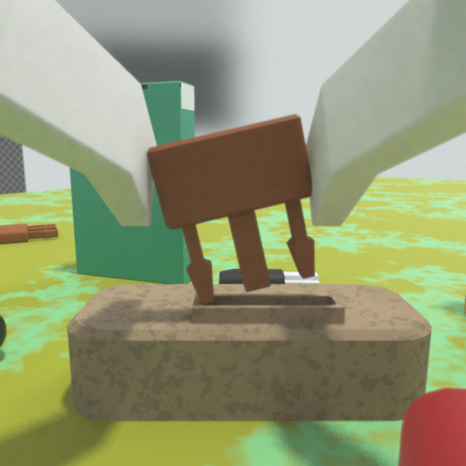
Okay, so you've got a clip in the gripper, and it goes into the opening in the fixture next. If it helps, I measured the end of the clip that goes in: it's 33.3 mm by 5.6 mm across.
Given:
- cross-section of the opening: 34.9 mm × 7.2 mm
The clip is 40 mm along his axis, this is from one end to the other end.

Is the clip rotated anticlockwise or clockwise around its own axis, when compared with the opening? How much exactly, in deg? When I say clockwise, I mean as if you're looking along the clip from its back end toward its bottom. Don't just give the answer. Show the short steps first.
Across its bottom, its midline runs from [201, 300] to [312, 272]
Matched to the opening, that would run from [201, 298] to [313, 274]
So it's rolled about 5° anticlockwise
Answer: anticlockwise, 5°
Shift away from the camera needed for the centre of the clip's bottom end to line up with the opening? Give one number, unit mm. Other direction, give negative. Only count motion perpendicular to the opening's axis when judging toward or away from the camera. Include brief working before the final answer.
Bottom at [257, 286], opening at [267, 300]
Gap along the axis ≈ 3.5 mm
Pushed straight in, it lands at [257, 299]
Its miss has a component of 0.7 px further from the camera
Scale that way ≈ 1.31 px/mm
Offset = 0.7 / 1.31 = 0.5 mm
Answer: -0.5
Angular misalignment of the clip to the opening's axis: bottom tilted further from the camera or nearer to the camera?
further
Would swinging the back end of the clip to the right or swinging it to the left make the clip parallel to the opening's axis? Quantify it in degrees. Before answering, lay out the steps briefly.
Bottom at [257, 286]
30 mm back along its center line: [231, 173]
If it were straight, that would be at [258, 170]
The difference has a component of 26.4 px to the left
At about 4.06 px/mm, that's 26.4 / 4.06 = 6.5 mm
Its back end leans asin(6.5 / 30) = 13° that way, so its bottom points to the right
Answer: right, 13°
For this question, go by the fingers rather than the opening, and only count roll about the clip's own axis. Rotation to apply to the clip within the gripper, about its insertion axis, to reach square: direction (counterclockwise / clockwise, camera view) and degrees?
clockwise, 5°
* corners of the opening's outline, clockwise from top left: [201, 295], [331, 295], [337, 305], [199, 305]
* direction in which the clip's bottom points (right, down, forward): [0.22, 0.95, 0.23]
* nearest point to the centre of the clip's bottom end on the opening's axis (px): [267, 287]
